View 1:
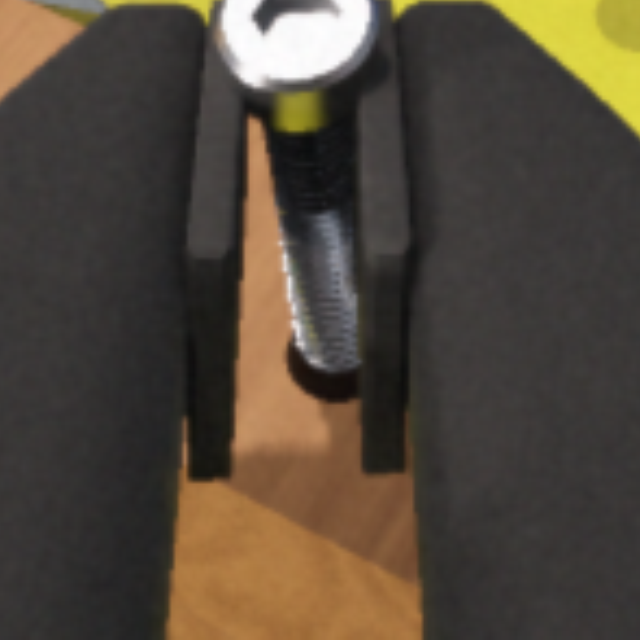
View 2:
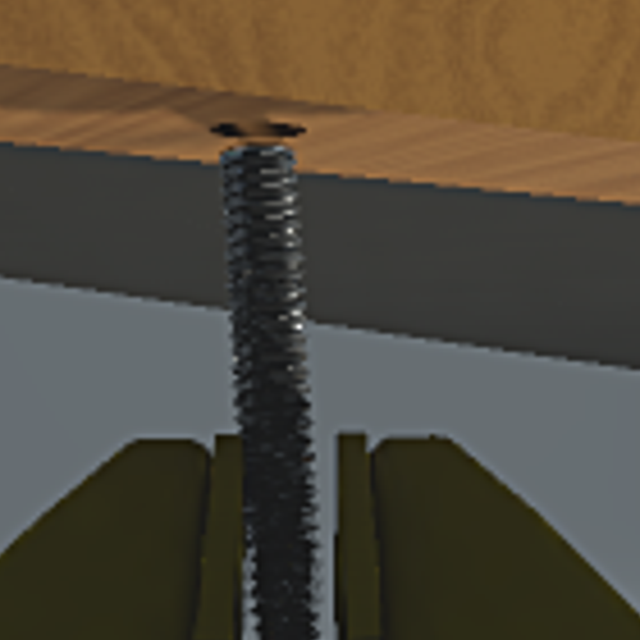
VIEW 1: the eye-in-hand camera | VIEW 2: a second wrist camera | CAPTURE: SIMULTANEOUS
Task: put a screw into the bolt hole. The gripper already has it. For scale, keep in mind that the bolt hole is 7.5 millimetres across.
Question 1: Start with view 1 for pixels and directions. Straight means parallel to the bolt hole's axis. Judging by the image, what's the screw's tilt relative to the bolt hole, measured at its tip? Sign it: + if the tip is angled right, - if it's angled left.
4.0°
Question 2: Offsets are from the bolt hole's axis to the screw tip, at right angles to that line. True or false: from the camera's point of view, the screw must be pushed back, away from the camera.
False
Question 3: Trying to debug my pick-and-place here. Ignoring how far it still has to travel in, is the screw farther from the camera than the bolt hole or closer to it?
Farther
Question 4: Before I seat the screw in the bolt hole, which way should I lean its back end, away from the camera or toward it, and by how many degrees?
Away from the camera, by 6.6 degrees.
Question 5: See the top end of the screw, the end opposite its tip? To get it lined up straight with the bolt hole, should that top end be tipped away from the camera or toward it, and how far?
Away from the camera, 6.6 degrees.
